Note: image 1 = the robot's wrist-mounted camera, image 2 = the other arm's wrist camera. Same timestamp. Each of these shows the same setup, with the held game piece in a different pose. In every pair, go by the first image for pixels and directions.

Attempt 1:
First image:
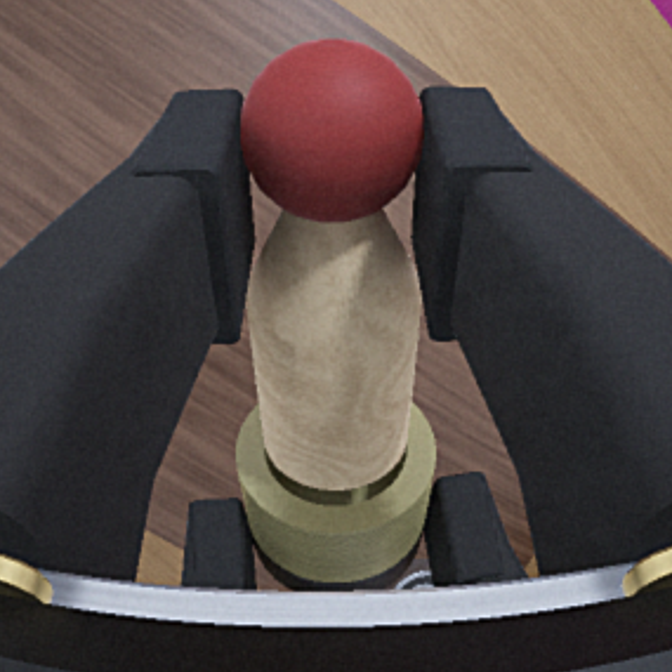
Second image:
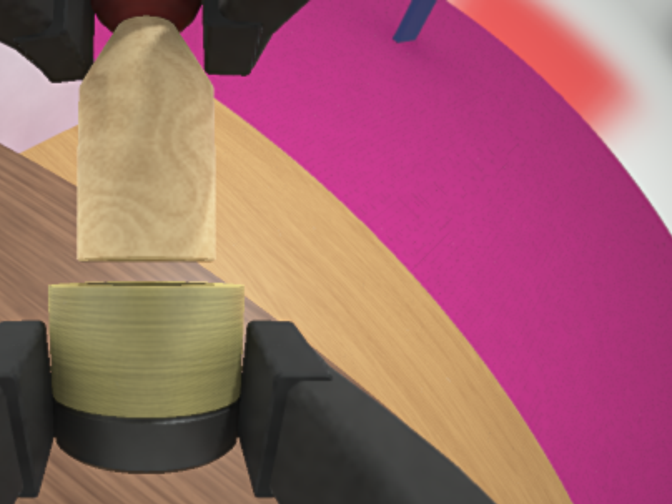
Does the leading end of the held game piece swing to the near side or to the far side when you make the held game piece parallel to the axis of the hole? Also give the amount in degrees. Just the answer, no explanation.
0°
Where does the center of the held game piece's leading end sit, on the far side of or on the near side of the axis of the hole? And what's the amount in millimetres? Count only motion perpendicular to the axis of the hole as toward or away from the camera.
0.0 mm
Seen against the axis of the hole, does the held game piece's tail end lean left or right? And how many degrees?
0°

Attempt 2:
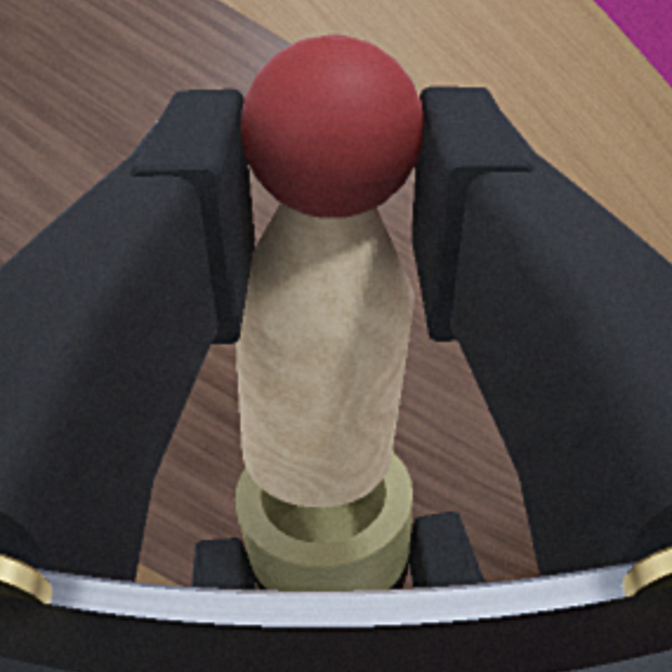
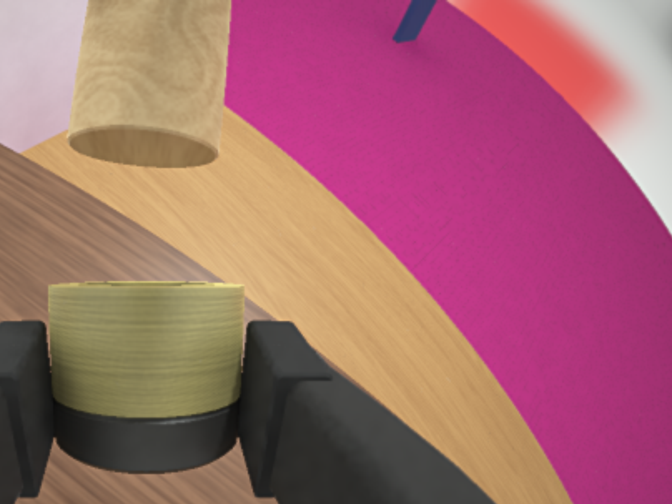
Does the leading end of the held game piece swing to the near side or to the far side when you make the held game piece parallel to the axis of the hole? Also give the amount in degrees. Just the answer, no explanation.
0°
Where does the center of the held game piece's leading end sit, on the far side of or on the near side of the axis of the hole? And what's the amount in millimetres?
9.6 mm to the near side
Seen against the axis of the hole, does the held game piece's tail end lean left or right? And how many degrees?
6° right

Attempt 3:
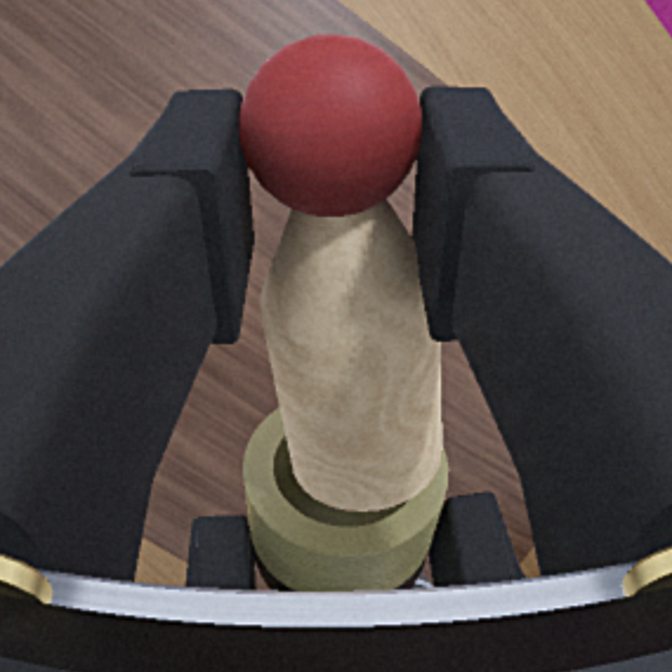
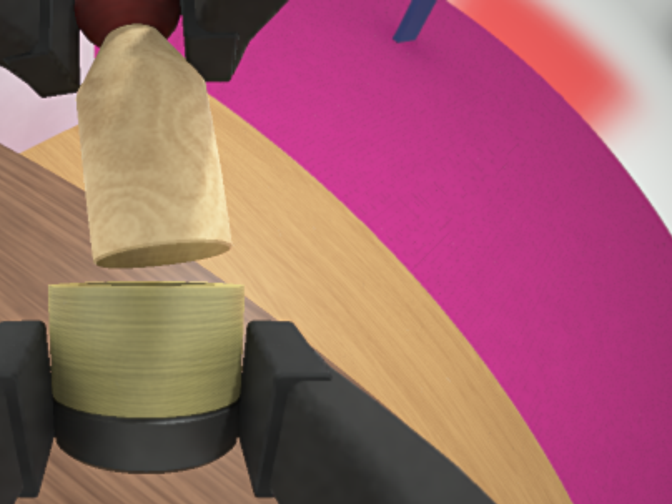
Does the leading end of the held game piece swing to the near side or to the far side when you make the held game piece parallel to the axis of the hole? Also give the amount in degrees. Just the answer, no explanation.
6° to the far side
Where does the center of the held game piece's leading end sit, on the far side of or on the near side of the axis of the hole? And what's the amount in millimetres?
1.1 mm to the near side
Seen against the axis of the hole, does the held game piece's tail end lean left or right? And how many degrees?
8° left

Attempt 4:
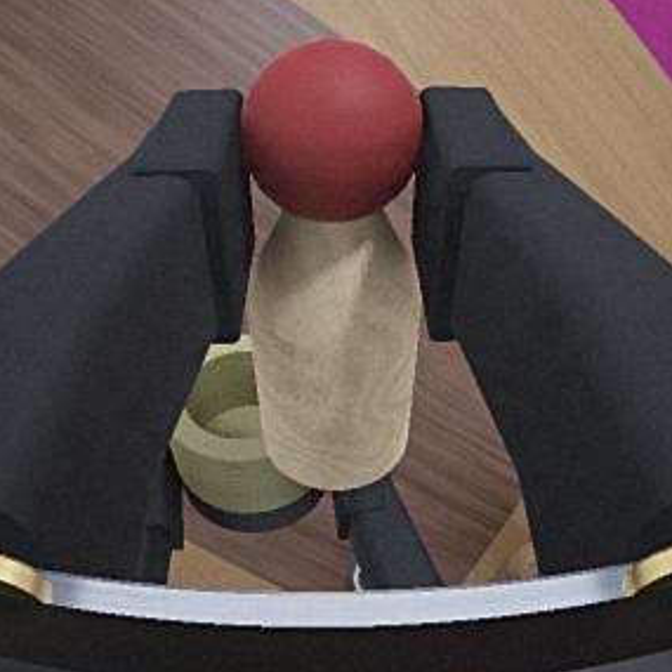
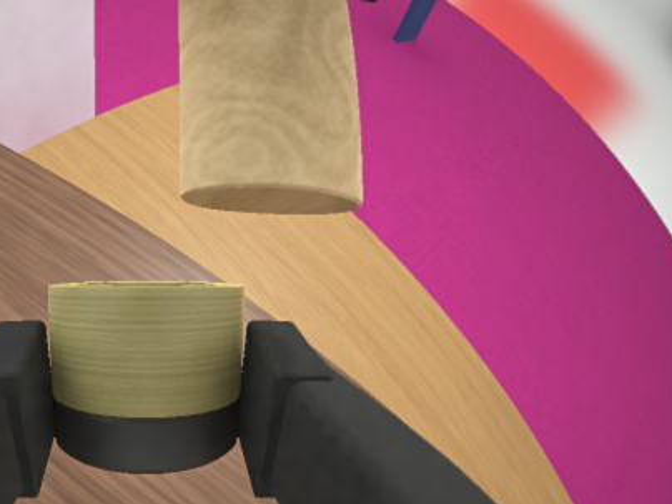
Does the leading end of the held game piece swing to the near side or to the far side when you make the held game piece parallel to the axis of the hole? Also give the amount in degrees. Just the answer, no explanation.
0°
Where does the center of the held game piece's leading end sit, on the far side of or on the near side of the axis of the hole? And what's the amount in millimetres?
25.3 mm to the near side
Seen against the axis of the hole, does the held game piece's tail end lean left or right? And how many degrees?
0°

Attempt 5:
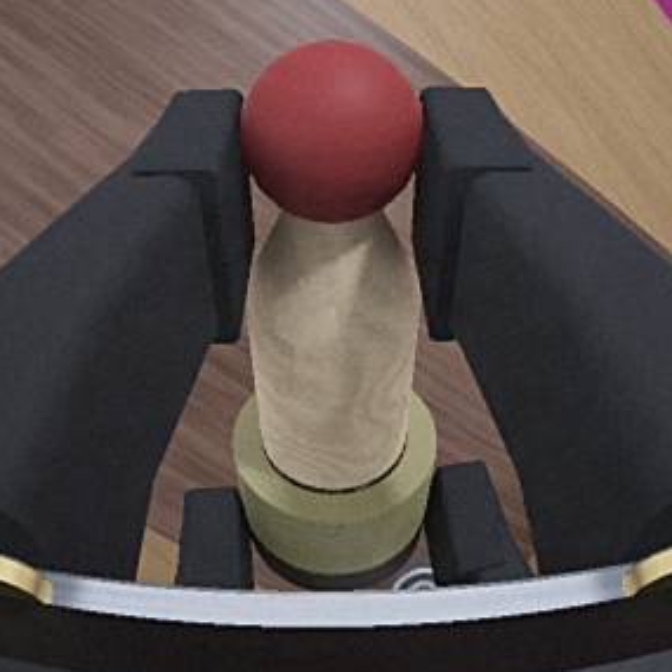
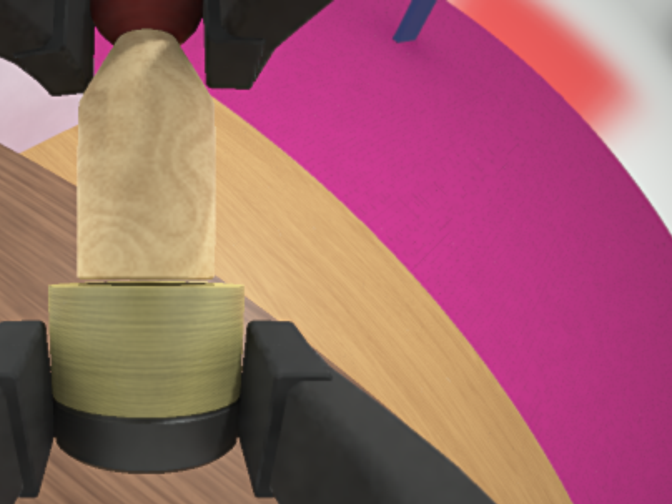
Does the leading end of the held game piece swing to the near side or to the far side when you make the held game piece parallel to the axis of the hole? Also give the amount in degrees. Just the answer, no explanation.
0°
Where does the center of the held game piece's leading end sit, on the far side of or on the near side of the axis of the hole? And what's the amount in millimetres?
0.0 mm
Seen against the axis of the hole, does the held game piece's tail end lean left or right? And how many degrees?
0°

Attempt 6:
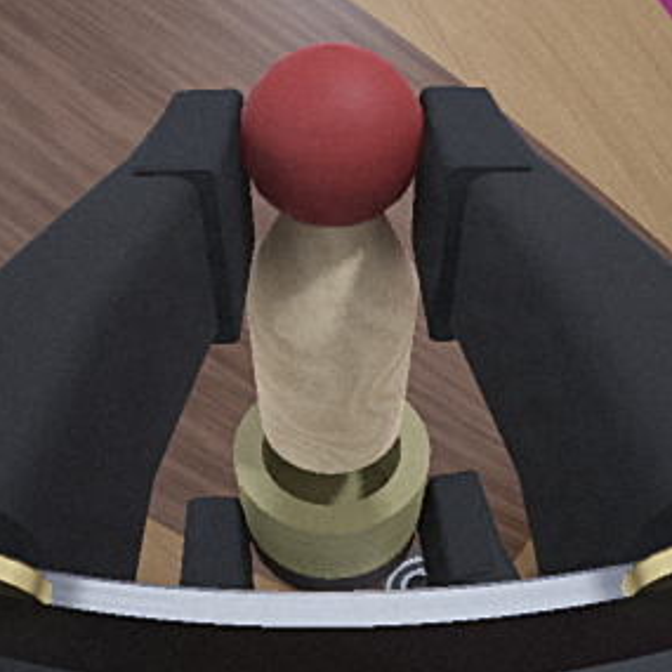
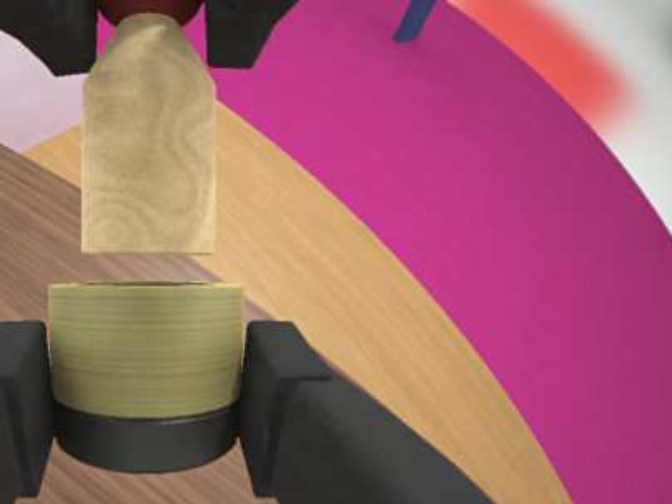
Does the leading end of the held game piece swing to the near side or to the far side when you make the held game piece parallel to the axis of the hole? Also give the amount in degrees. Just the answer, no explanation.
3° to the near side
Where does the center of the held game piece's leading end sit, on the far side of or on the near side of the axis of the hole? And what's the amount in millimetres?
3.3 mm to the far side
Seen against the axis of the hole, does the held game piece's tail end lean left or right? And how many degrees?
0°
